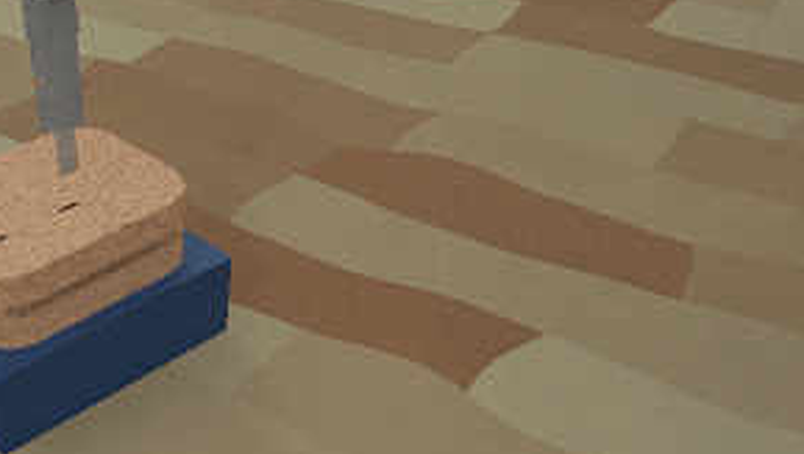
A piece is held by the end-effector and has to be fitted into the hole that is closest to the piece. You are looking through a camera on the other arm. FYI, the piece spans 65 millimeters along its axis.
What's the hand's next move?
Swing the piece's upper end 3° to the right and 4° nearer to the camera, pivoting on its lower end. Shift the piece 6.4 mm further from the camera. Then guide it straight in.

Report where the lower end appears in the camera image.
(68, 172)

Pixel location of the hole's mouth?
(69, 206)

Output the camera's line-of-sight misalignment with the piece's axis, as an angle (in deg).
64°

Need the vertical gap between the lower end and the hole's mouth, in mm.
11.9 mm

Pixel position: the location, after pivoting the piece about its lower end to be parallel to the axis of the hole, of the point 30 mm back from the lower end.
(59, 27)

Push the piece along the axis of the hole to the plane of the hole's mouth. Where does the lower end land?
(71, 222)

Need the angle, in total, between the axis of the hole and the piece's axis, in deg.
5°
